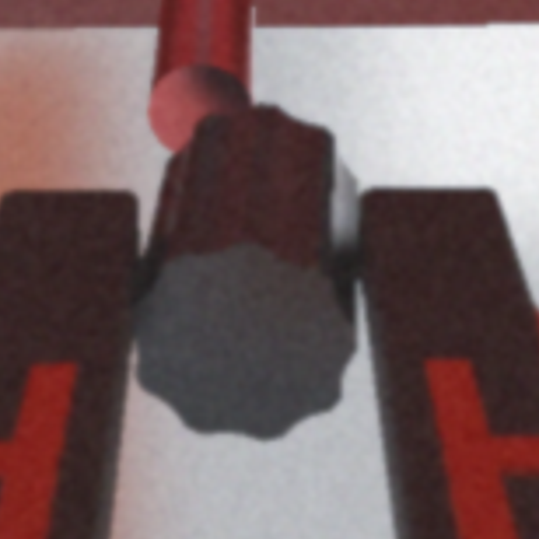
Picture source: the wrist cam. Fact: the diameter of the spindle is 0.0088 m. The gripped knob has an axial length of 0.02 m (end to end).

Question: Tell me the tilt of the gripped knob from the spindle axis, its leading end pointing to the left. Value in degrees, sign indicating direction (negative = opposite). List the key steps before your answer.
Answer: Leading end at [260, 189]
10 mm back along its center line: [251, 262]
If it were straight, that would be at [262, 262]
The difference has a component of 10.5 px to the left
At about 14.51 px/mm, that's 10.5 / 14.51 = 0.7 mm
Its back end leans asin(0.7 / 10) = 4° that way, so its leading end points to the right
Answer: -4

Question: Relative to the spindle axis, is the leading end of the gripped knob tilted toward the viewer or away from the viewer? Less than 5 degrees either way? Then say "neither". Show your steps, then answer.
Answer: If it were straight, the gripped knob would be seen about 30° from end-on
It's seen about 30° from end-on
Its back end leans 30 - 30 = 0°
Answer: neither

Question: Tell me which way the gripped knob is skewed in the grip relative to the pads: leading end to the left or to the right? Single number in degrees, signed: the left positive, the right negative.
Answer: -4

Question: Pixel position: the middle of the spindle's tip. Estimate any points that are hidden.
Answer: [201, 113]

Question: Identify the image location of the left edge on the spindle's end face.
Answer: [147, 112]

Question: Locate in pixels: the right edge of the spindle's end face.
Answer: [254, 113]

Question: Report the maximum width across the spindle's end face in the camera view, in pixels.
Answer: 107 px

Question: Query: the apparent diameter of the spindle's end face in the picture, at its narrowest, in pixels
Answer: 96 px

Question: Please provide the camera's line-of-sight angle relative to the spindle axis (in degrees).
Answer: 27 degrees

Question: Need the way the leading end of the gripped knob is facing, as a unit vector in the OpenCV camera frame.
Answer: [0.07, -0.32, 0.94]

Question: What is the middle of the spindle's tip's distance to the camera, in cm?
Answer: 12.9 cm

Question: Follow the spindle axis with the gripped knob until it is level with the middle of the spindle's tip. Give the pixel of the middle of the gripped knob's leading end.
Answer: [258, 115]
